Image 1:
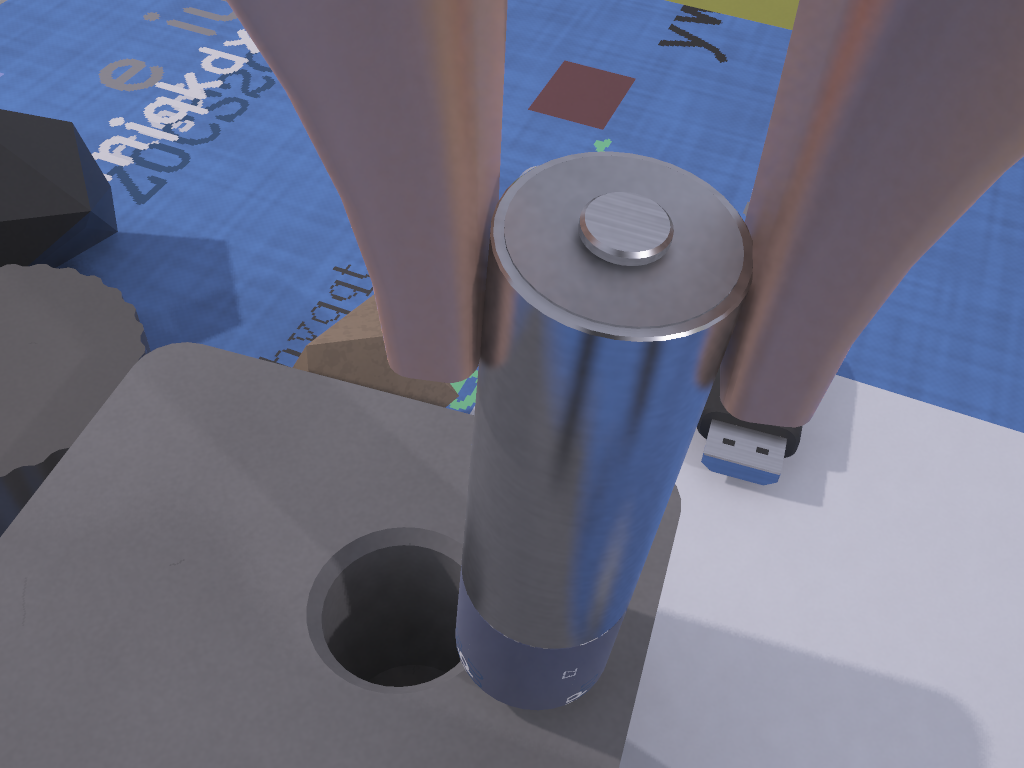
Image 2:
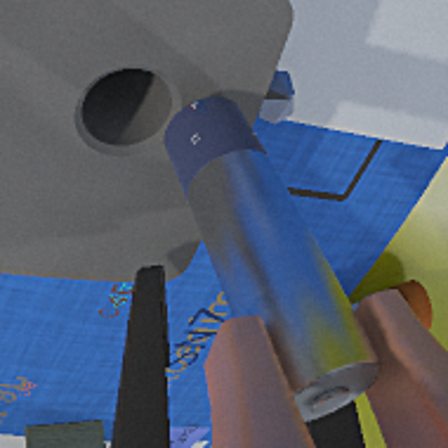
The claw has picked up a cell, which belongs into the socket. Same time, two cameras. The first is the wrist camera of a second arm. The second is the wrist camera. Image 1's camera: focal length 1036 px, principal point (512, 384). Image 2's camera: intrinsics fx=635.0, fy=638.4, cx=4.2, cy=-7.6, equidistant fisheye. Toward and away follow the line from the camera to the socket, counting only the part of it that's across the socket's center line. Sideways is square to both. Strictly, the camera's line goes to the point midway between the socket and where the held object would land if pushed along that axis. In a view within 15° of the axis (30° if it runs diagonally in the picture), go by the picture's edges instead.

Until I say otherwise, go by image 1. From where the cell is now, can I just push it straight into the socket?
Not yet. Swing the cell's rear end 2 deg left and 5 deg away from the camera, pivoting on its tip. Move the cell 16 mm left and 6 mm away from the camera. Then push it straight in.
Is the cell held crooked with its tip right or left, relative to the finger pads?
left
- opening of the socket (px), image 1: (401, 605)
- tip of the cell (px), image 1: (533, 635)
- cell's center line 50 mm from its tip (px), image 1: (593, 371)
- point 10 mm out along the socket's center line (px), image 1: (398, 561)
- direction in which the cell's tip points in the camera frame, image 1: [-0.08, 0.61, 0.79]
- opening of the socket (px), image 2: (128, 113)
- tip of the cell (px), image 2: (203, 130)
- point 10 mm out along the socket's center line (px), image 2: (138, 141)
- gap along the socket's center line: 3 mm
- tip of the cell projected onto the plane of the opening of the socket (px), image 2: (200, 122)
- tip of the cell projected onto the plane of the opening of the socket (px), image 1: (531, 647)
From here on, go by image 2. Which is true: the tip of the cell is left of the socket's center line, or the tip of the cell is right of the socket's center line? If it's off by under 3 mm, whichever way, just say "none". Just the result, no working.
right
